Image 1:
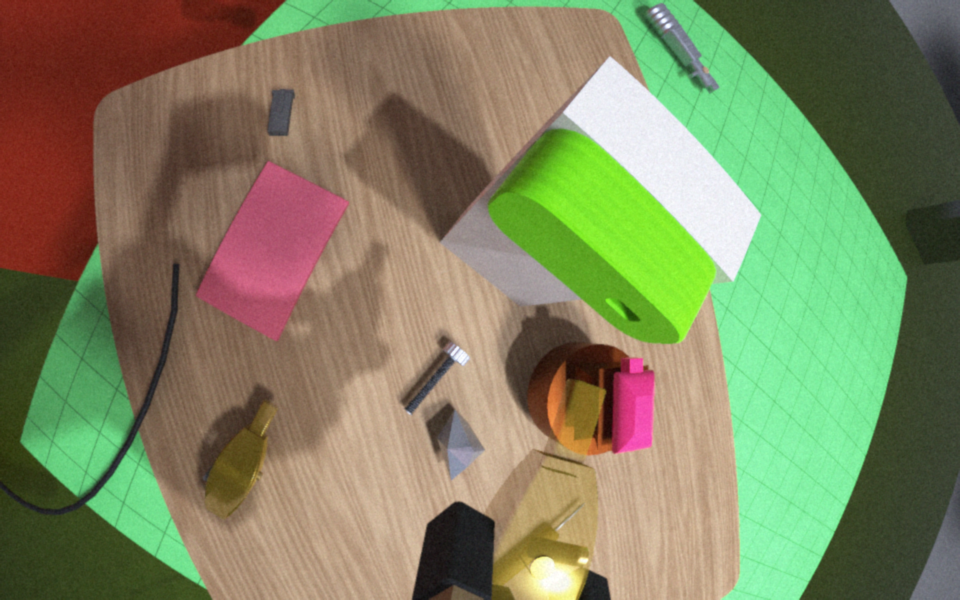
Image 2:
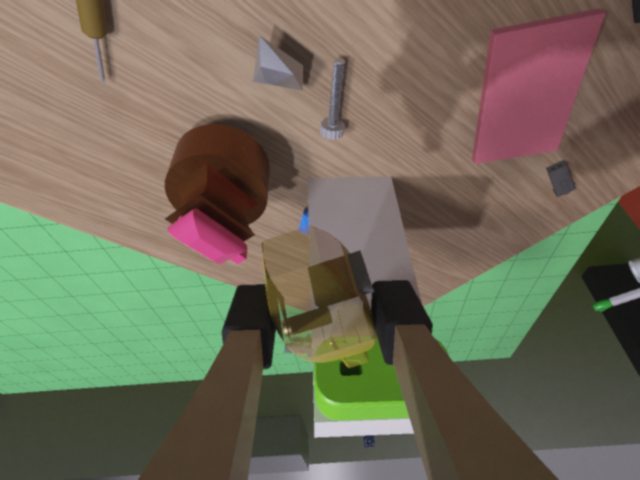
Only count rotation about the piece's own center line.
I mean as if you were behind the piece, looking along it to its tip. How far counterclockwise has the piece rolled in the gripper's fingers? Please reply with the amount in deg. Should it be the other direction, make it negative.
9

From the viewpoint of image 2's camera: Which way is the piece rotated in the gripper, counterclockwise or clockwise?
counterclockwise

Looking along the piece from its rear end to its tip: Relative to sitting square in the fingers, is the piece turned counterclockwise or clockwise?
counterclockwise

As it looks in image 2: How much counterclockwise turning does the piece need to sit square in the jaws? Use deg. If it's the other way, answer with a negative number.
-9
